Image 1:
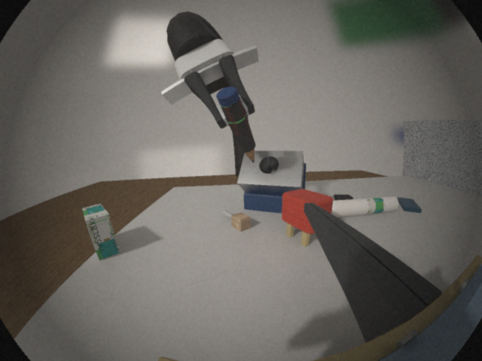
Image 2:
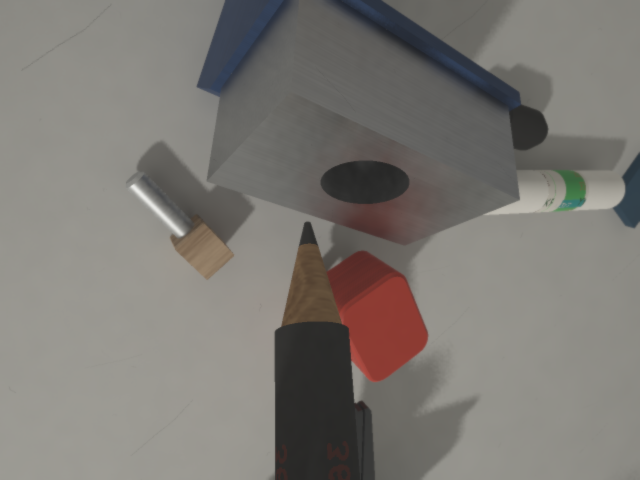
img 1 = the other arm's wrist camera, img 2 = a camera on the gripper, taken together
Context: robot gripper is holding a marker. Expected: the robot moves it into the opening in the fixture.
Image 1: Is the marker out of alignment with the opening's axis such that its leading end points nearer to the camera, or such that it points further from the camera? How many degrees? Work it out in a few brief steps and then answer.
Leading end at (253, 162)
50 mm back along its center line: (242, 132)
If it were straight, that would be at (238, 136)
The difference has a component of 2.1 px further from the camera
At about 0.71 px/mm, that's 2.1 / 0.71 = 3.0 mm
Its rear end leans asin(3.0 / 50) = 3° that way, so its leading end points nearer to the camera
Answer: nearer, 3°
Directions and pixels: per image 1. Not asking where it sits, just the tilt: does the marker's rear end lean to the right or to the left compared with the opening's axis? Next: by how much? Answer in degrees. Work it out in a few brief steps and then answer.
Leading end at (253, 162)
50 mm back along its center line: (242, 132)
If it were straight, that would be at (238, 136)
The difference has a component of 4.7 px to the right
At about 1.03 px/mm, that's 4.7 / 1.03 = 4.6 mm
Its rear end leans asin(4.6 / 50) = 5° that way, so its leading end points to the left
Answer: right, 5°
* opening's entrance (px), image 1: (268, 164)
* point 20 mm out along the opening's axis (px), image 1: (265, 156)
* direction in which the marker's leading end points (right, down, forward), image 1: [0.28, 0.51, 0.82]
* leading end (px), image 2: (307, 223)
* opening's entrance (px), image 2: (364, 184)
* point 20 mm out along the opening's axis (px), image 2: (363, 249)
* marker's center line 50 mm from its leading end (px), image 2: (315, 425)
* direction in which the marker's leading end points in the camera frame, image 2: [-0.05, -0.90, 0.42]
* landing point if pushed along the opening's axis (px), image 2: (310, 174)
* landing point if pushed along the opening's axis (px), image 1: (256, 168)
